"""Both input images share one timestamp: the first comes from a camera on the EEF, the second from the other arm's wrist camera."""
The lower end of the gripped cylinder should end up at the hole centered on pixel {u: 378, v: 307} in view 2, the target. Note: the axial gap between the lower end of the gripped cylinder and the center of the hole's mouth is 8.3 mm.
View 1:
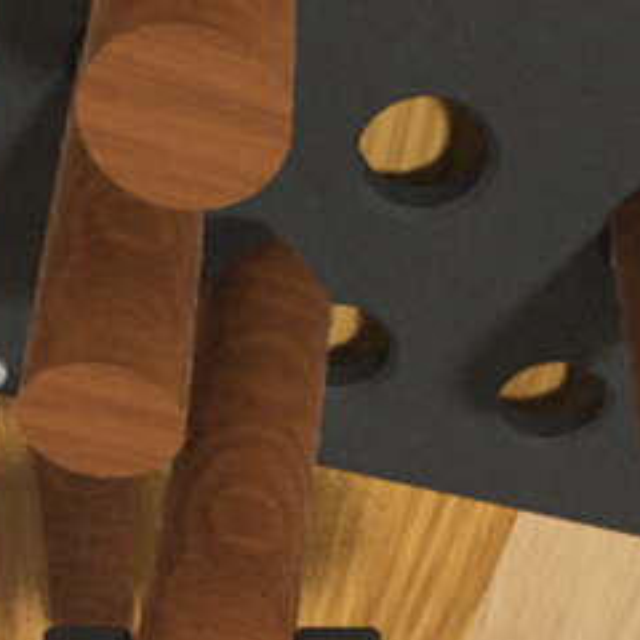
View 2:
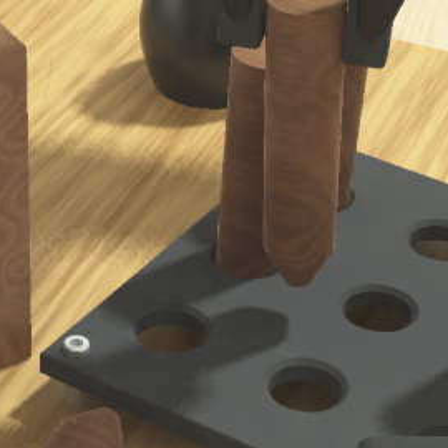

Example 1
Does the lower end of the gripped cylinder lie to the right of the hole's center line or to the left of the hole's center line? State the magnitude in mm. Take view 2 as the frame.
Left, 18.0 mm
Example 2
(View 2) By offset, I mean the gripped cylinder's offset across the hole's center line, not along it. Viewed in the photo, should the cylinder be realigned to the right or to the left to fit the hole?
Right
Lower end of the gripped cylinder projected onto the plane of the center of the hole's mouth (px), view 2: (293, 311)
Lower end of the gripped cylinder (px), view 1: (274, 256)
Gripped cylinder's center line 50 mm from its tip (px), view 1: (221, 604)
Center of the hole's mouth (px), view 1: (423, 161)
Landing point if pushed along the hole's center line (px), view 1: (276, 210)
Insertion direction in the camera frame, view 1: [0.00, -0.84, 0.54]
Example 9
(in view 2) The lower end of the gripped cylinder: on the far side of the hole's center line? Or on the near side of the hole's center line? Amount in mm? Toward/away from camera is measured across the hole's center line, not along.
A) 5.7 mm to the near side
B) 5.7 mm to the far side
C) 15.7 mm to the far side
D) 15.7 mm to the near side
A
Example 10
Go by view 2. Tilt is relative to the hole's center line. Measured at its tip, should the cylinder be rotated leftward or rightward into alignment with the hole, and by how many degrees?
Leftward, 4.3°
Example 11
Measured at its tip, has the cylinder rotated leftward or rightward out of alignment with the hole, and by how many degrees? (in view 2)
Rightward, 4.3°
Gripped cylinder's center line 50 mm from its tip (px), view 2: (304, 63)
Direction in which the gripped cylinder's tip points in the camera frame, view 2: [0.02, 0.76, 0.65]
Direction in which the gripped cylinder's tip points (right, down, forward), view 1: [0.07, -0.84, 0.54]
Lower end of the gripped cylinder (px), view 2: (297, 280)
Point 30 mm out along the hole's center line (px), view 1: (432, 345)
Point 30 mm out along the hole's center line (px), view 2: (398, 189)
